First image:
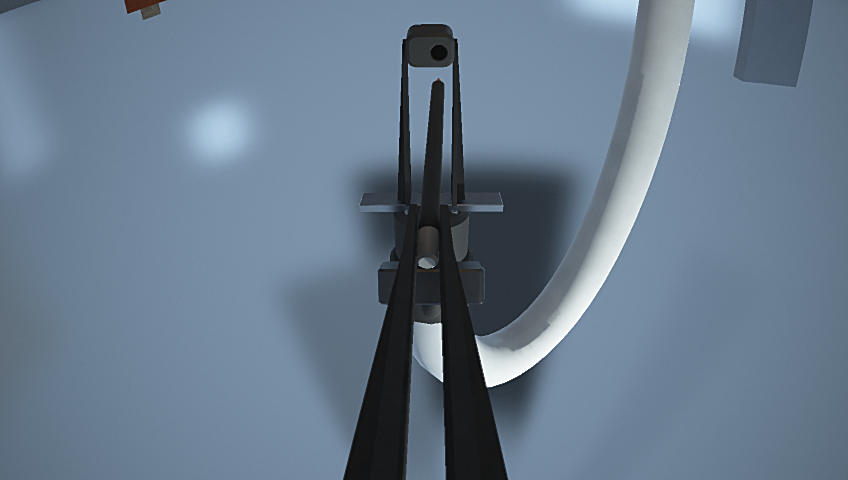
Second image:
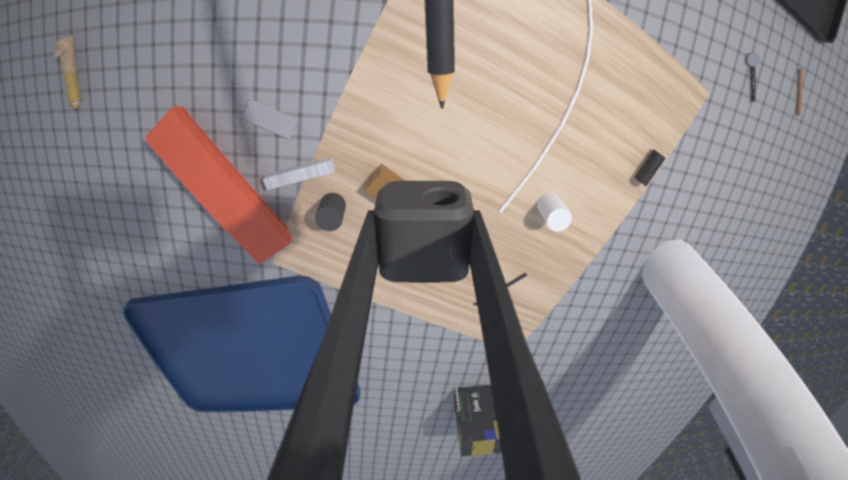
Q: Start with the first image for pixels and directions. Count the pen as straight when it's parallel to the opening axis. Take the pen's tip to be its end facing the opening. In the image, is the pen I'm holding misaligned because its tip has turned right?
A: Yes

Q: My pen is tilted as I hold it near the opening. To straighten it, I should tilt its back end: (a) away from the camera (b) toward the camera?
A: b

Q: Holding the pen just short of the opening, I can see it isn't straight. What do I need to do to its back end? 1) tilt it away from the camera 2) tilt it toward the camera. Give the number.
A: 2

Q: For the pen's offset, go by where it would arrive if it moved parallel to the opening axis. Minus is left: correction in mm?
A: 0.9 mm

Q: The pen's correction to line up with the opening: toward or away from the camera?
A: Toward
